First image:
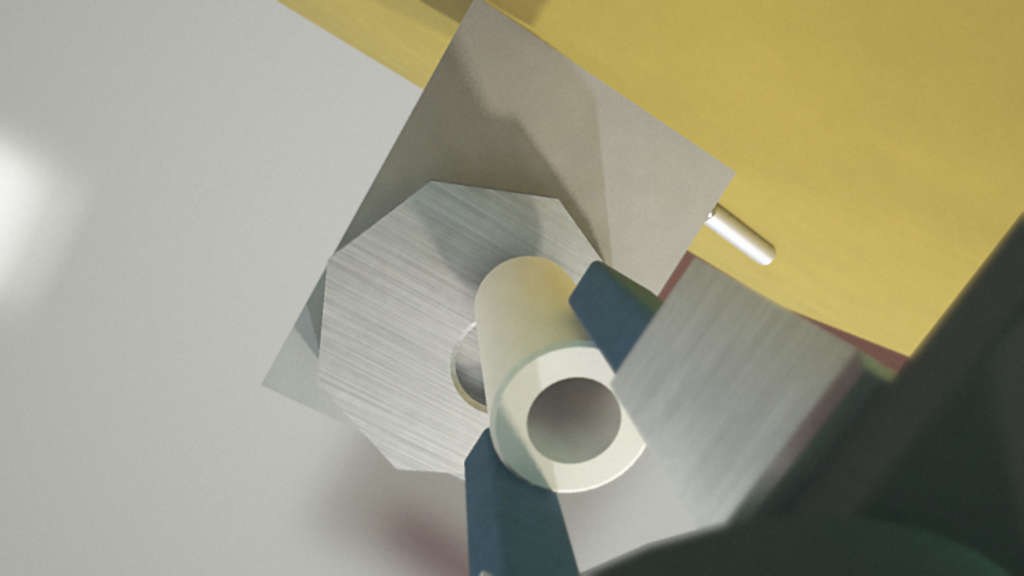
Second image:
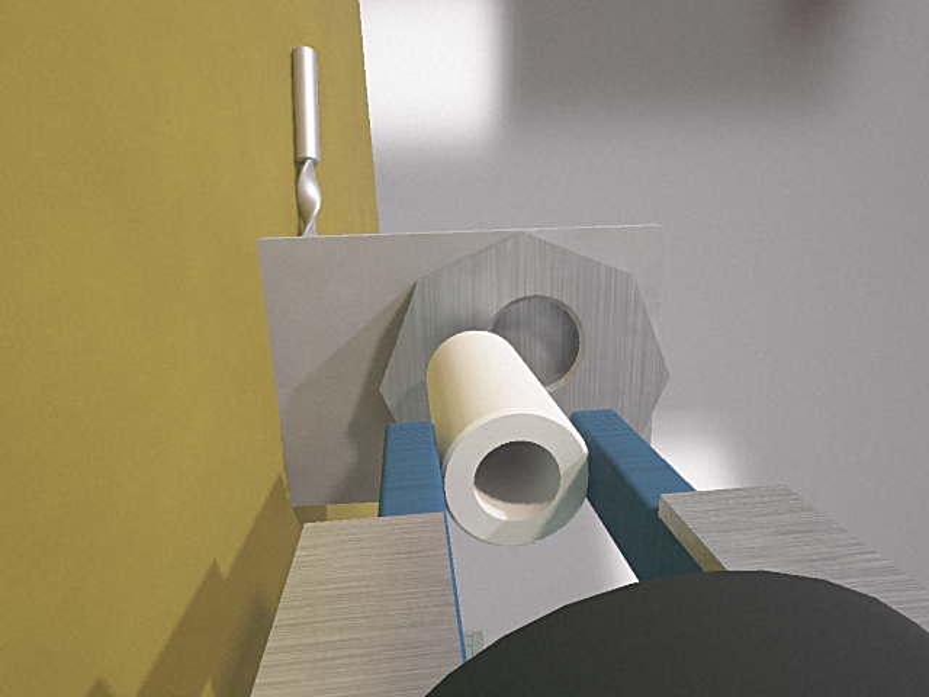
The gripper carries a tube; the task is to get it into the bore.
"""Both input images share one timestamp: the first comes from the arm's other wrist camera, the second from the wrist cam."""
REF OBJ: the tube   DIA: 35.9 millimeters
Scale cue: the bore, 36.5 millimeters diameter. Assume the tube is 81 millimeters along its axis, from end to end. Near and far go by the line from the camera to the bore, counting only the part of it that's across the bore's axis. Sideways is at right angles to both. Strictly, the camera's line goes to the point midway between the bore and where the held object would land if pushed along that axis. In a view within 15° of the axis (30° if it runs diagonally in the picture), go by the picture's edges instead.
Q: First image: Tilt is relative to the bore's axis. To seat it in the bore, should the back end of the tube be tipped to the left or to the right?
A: right
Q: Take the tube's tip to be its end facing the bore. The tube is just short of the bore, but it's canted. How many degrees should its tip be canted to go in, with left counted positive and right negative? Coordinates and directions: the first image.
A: +3°
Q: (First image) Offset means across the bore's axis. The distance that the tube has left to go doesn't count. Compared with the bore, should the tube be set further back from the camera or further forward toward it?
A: Further back
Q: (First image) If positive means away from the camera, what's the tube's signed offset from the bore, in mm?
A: -20.7 mm
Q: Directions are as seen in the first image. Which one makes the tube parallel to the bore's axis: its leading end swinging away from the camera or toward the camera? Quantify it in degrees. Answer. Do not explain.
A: 2° away
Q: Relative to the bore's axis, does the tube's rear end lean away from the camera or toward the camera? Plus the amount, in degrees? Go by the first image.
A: 2° away
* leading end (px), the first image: (527, 307)
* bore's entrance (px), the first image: (505, 364)
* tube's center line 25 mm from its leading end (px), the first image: (537, 332)
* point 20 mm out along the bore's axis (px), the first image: (512, 385)
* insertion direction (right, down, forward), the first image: [-0.13, -0.22, 0.97]
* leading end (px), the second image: (474, 377)
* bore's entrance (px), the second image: (534, 346)
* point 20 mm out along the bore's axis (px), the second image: (544, 360)
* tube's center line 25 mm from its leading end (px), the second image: (484, 400)
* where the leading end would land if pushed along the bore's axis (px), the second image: (472, 368)
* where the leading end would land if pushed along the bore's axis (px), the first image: (521, 298)
